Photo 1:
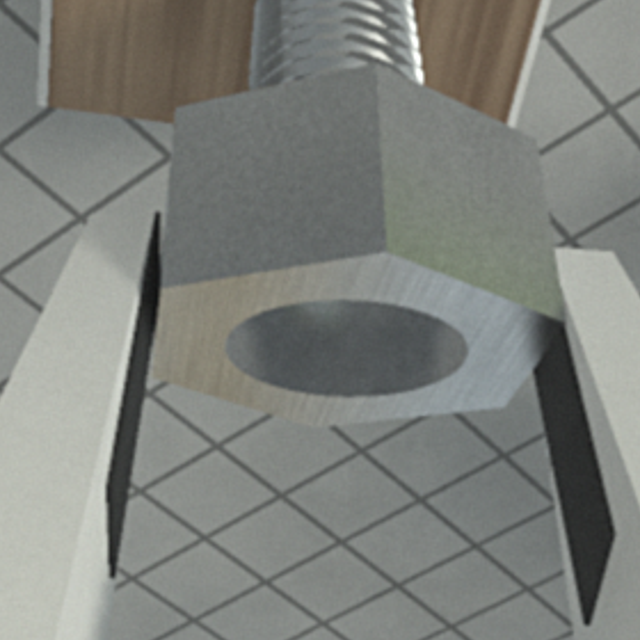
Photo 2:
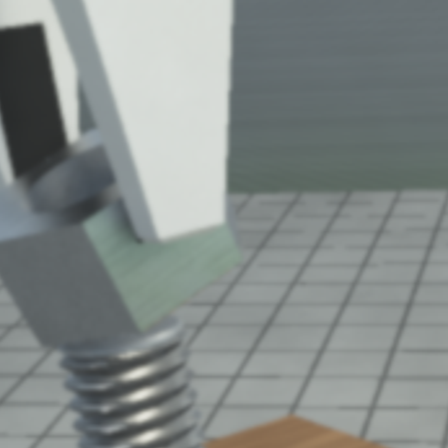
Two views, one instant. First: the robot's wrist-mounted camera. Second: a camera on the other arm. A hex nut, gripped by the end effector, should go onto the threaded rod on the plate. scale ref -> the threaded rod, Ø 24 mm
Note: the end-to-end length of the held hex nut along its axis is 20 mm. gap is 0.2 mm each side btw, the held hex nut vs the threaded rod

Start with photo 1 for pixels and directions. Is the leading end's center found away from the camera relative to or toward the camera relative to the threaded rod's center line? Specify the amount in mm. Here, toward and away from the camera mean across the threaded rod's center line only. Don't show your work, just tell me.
toward, 6.6 mm
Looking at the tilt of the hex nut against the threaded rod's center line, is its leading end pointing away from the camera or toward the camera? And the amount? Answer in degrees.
toward, 20.1 degrees
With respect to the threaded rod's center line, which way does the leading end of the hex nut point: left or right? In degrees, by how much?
left, 0.4 degrees
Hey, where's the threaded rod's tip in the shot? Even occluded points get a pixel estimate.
[337, 175]
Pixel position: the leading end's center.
[339, 173]
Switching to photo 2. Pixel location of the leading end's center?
[141, 278]
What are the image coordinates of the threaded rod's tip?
[119, 330]
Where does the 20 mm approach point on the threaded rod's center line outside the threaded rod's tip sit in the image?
[95, 214]
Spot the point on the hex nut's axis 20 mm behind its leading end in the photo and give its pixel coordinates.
[87, 175]
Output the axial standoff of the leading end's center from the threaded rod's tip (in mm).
7.5 mm
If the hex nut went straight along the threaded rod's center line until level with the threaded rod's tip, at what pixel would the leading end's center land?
[149, 320]
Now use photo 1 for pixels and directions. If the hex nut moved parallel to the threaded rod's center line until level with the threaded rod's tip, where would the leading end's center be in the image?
[338, 132]
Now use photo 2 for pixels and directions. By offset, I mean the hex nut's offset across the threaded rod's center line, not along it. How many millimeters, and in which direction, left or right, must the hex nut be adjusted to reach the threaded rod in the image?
5.6 mm, left
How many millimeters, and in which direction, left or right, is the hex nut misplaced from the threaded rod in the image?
5.6 mm, right
